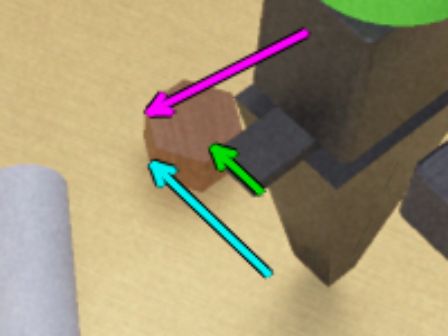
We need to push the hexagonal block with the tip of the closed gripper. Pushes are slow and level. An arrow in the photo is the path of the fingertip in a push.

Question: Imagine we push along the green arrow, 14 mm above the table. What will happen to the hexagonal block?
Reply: It slides along with almost no turn.
